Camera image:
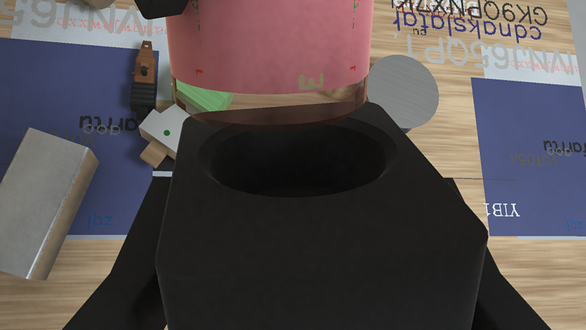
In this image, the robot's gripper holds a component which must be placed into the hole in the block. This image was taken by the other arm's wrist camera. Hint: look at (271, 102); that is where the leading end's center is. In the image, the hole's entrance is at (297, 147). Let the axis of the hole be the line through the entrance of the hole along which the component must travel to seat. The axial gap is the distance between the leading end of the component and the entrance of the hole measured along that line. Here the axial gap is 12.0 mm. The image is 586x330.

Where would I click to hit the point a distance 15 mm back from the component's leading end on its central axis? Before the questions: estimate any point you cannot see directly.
(270, 23)
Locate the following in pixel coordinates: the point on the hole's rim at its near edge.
(301, 191)
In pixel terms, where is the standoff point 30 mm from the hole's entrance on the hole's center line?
(293, 2)
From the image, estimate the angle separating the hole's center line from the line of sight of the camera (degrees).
65°
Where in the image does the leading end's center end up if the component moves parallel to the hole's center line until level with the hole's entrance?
(273, 157)
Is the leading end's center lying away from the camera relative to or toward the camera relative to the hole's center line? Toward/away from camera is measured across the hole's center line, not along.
Toward
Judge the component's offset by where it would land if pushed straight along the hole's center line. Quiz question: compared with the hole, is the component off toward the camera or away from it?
Toward it
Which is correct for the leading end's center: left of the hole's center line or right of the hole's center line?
Left
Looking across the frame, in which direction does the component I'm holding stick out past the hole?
To the left.
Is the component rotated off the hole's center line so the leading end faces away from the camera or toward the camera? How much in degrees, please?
Toward, 2°
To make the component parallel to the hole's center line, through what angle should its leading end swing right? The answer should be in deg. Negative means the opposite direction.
2
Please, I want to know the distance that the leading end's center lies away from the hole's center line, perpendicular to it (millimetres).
6.9 mm
